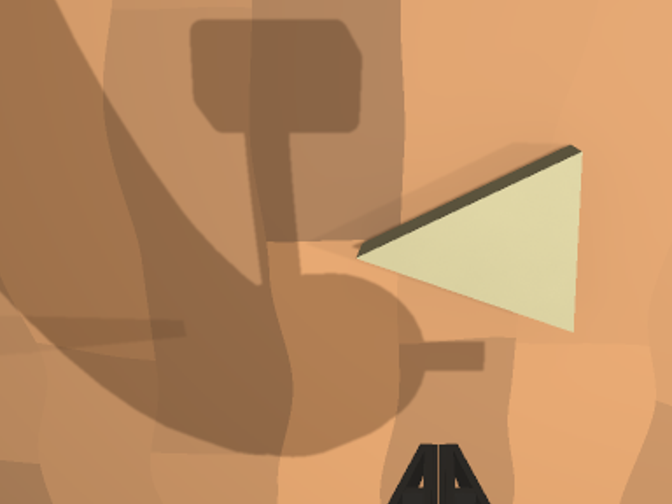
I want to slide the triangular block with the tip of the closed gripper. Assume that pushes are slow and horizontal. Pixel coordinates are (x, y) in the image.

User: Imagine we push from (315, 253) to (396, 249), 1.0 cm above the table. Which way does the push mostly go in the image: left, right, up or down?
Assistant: right

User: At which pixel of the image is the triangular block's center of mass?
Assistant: (500, 243)

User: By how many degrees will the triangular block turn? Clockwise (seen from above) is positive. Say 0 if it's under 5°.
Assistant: 0
